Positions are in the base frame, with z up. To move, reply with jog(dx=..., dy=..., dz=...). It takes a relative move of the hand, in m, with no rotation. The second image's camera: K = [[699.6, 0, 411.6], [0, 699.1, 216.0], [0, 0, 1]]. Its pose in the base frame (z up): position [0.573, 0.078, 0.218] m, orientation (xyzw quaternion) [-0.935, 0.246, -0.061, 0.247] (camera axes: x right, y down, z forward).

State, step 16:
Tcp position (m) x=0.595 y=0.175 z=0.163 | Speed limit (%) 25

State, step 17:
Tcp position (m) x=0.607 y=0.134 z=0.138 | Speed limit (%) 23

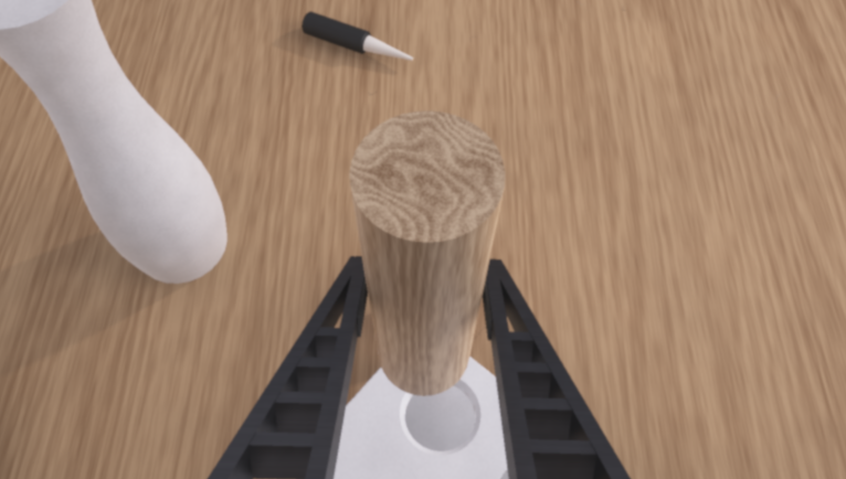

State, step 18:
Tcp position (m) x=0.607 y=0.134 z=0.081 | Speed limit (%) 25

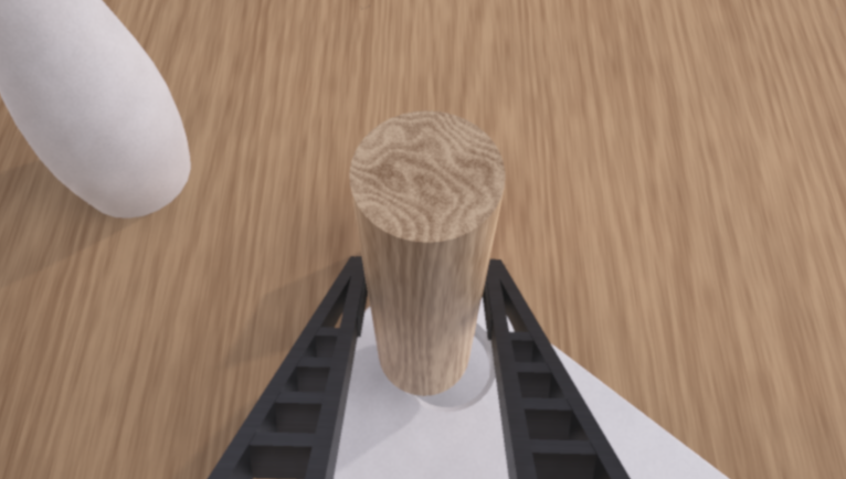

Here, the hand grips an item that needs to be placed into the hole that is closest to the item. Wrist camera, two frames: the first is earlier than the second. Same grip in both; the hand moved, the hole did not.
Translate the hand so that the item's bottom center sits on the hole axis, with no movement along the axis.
jog(dx=0.005, dy=-0.003, dz=0.000)
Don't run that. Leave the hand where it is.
jog(dx=0.000, dy=0.000, dz=0.000)
